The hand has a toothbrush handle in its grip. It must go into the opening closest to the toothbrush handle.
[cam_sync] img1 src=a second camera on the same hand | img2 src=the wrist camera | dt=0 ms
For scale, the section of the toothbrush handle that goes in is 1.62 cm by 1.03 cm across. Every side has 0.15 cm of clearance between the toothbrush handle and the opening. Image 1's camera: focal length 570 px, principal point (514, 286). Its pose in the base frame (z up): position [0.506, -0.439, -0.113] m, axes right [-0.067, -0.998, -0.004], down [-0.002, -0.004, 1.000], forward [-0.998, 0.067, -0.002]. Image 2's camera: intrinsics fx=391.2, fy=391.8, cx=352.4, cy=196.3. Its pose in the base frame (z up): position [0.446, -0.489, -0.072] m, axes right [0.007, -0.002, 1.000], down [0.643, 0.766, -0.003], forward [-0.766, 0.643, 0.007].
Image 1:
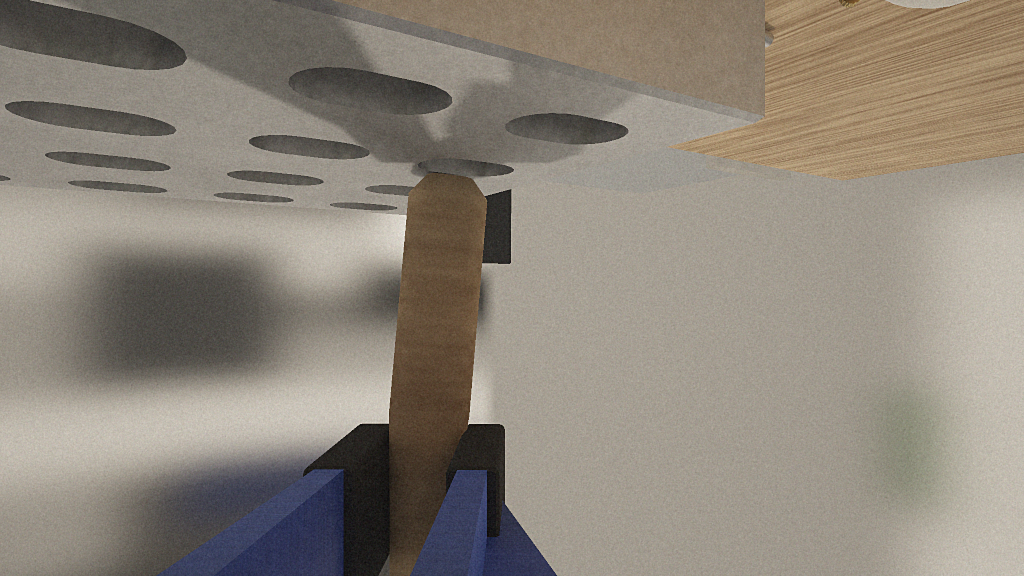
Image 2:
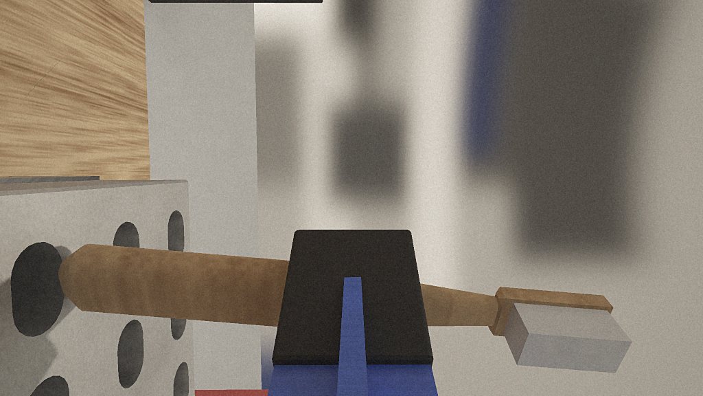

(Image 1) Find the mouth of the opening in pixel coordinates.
(466, 168)

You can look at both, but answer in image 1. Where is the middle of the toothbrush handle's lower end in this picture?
(450, 178)

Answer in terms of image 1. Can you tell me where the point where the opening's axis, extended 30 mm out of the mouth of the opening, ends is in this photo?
(466, 322)

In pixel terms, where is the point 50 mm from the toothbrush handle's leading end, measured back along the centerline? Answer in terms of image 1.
(428, 421)

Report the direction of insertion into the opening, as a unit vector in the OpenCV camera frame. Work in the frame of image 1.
[0.00, -1.00, 0.00]

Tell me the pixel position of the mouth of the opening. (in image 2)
(39, 288)

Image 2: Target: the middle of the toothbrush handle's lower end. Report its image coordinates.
(70, 276)

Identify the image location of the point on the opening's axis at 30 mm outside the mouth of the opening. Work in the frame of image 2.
(185, 287)

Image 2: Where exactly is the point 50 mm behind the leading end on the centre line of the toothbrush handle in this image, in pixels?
(290, 294)

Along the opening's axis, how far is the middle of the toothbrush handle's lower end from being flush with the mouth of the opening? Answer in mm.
1 mm

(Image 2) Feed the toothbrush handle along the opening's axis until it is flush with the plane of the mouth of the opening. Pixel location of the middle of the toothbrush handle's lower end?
(67, 276)

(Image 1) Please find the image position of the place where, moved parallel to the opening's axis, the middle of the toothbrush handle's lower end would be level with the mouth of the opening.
(450, 175)

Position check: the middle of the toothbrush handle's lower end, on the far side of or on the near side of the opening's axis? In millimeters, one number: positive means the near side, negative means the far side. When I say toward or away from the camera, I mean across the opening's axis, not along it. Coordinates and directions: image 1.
-7

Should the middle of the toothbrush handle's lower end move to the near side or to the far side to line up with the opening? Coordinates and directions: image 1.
Near side

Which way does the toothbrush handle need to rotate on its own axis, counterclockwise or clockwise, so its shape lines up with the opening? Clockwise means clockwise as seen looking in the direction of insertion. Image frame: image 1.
Clockwise

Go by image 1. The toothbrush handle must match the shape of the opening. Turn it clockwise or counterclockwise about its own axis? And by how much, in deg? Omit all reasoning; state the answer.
Clockwise, 22°

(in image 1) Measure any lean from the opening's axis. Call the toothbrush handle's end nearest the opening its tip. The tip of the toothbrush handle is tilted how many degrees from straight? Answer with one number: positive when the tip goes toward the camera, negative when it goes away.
-2°

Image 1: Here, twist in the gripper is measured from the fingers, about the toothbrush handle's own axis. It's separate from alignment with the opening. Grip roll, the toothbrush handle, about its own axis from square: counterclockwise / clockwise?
Clockwise

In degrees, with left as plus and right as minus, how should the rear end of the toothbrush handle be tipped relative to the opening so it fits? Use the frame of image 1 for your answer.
-5°

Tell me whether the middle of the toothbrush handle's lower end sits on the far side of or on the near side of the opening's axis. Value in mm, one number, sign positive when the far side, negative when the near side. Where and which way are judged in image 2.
8
